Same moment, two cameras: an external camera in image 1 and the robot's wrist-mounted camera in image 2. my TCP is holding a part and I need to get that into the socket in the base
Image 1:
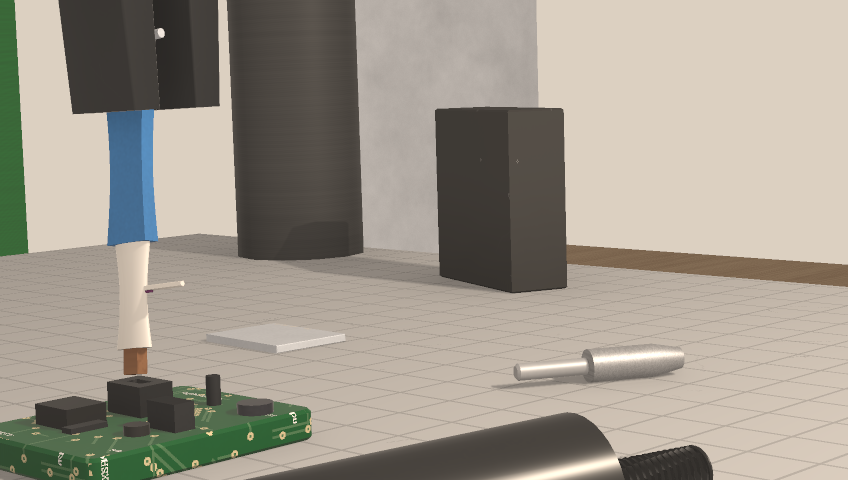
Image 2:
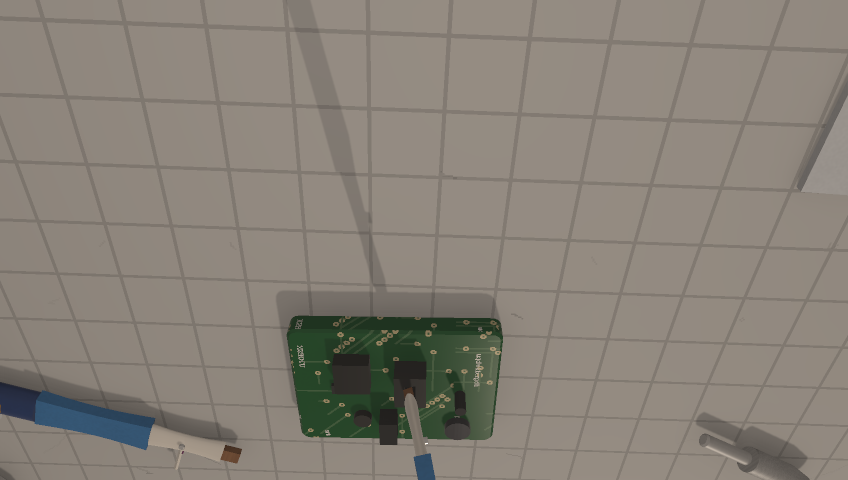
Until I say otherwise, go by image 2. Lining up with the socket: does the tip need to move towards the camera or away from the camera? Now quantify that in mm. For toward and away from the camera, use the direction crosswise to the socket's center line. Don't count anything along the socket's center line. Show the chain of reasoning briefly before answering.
Image 2: tip at (408,394), socket at (409,393)
Image 1: tip at (134,374), socket at (139,381)
Let g be the gap along the axis, d the offset away from image 2's camera, and s the offset to the right in image 2
s ≈ -0.3 mm
In image 2 it looks 0.3 mm out along the axis: 0.75 g + 0.66 d = 0.3
In image 1 it looks 1.5 mm out along the axis: 0.98 g - 0.15 d + 0.11 s = 1.5
Solving: g = 1.4 mm, d = -1.1 mm
Answer: 1.1 mm away
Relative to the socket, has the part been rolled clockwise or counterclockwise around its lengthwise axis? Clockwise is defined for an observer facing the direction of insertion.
counterclockwise
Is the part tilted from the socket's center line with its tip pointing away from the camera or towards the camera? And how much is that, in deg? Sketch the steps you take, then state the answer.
If it were straight, the part would be seen about 49° from end-on
It's seen about 39° from end-on
Its rear end leans 49 - 39 = 10° towards the camera, so its tip points away from the camera
Answer: 10 degrees away
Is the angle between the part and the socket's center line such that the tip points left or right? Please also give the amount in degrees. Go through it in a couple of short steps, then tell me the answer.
Tip at (408,394)
20 mm back along its center line: (420,451)
If it were straight, that would be at (406,462)
The difference has a component of 13.9 px right
At about 4.4 px/mm, that's 13.9 / 4.4 = 3.2 mm
Its rear end leans asin(3.2 / 20) = 9° that way, so its tip points left
Answer: 9 degrees left
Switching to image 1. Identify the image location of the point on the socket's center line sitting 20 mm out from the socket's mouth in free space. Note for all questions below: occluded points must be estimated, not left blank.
(134,283)
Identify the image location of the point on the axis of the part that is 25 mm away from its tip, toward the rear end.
(132,252)
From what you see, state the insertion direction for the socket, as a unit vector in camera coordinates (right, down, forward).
[0.03, 0.99, 0.10]
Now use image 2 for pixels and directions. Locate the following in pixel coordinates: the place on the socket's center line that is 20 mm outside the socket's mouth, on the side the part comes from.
(407,460)
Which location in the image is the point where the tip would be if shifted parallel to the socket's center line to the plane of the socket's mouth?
(408,390)
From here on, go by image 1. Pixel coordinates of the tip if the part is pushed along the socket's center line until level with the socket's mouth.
(135,380)
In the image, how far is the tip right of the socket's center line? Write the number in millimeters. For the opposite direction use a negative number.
-0.9
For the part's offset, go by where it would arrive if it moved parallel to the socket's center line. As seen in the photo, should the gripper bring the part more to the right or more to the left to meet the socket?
It should bring it more to the right.
